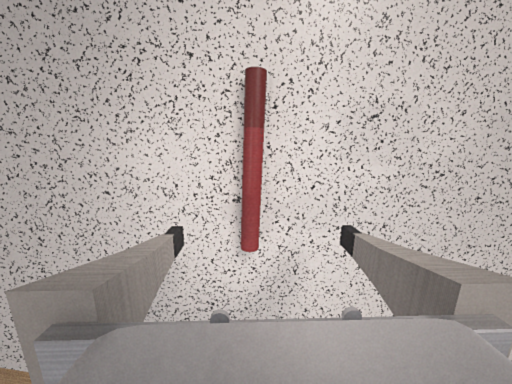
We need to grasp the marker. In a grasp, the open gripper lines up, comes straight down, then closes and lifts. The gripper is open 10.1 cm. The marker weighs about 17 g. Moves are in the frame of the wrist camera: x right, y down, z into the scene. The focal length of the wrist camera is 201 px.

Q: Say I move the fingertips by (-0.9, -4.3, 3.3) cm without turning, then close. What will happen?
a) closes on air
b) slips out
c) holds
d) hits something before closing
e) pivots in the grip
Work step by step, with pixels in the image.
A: Open fingertips: (187, 172) and (312, 173)
Their height above the table: 0.7 cm
Way in: clear.
The fingers overlap it by 0.9 cm from their tips.
Width at the pads: 1.5 cm
Once gripped, the pads press on it head-on.
Weight: about 17 g
Center of mass: (252, 167), 0.5 cm horizontally from the middle of where it's gripped
The pads can hold that.
Answer: c

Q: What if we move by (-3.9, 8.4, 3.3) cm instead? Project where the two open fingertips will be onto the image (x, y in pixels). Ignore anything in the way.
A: (149, 332) and (275, 329)

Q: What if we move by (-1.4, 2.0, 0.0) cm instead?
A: (161, 267) and (318, 265)

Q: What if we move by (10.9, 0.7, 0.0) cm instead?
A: (355, 246) and (505, 245)

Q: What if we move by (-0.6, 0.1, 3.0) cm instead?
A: (189, 228) and (316, 227)

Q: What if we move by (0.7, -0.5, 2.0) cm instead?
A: (202, 222) and (338, 222)

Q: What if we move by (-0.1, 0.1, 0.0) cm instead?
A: (182, 236) and (338, 235)
